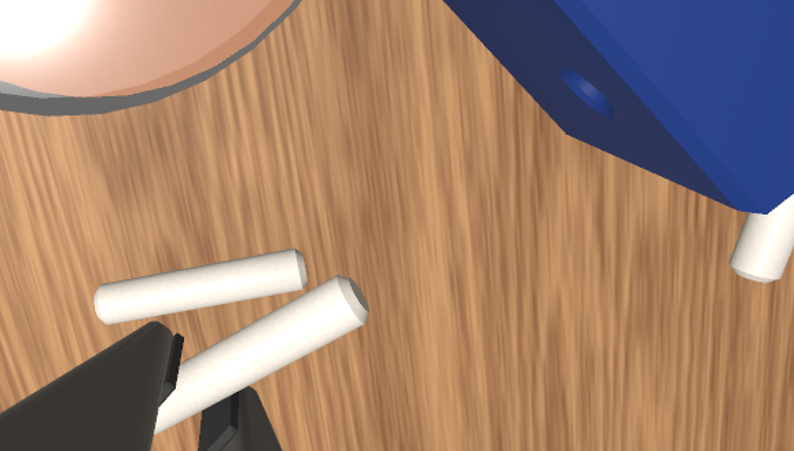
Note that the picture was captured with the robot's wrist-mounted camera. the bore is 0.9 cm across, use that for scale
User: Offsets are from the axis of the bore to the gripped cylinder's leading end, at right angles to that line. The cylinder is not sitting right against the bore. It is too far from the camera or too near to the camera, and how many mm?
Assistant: Too near to the camera, by 1.3 mm.
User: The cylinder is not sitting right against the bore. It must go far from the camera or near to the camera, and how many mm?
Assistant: Far from the camera, by 1.3 mm.
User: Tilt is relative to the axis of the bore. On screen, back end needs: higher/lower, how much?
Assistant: Lower, 13°
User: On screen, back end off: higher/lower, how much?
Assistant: Higher, 13°
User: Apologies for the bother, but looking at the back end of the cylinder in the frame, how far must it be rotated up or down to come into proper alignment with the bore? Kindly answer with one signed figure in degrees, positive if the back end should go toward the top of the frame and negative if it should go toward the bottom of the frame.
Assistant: -13°
